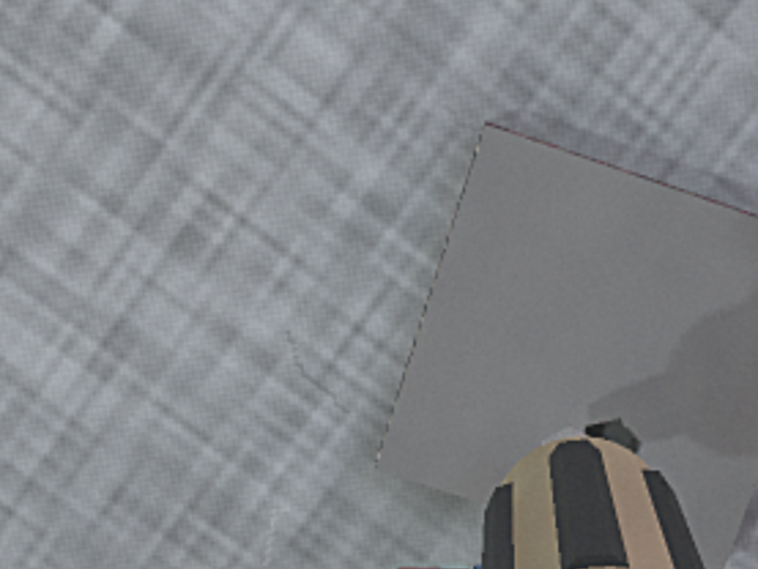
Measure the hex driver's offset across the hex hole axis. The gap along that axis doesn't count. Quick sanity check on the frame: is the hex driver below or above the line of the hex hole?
Above

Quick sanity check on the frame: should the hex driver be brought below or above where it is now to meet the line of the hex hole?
Below

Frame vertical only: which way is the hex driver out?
Toward the top

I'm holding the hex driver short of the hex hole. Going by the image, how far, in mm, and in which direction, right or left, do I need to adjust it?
5.4 mm, right

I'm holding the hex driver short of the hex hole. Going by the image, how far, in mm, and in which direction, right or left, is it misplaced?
5.4 mm, left

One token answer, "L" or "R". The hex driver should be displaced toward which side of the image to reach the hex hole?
R

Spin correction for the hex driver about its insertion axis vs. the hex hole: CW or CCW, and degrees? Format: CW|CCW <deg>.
CW 17
